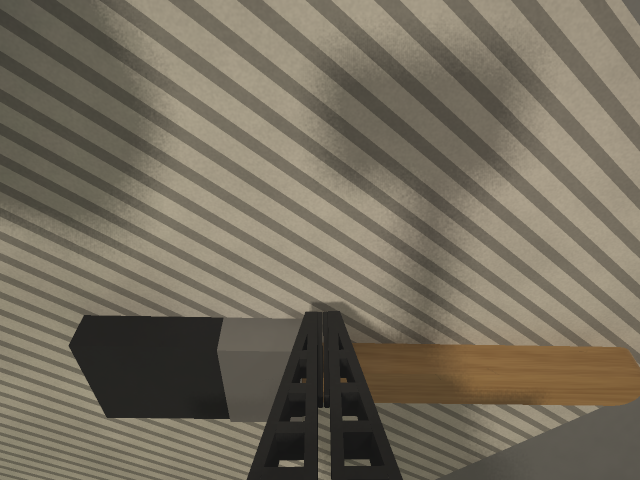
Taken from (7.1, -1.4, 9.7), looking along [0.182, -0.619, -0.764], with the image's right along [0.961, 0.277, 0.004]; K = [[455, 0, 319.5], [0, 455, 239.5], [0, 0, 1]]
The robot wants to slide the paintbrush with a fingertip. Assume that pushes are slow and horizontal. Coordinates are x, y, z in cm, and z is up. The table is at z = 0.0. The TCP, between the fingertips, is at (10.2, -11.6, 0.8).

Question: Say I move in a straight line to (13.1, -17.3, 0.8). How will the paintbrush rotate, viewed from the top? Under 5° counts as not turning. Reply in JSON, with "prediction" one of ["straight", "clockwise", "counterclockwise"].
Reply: {"prediction": "clockwise"}
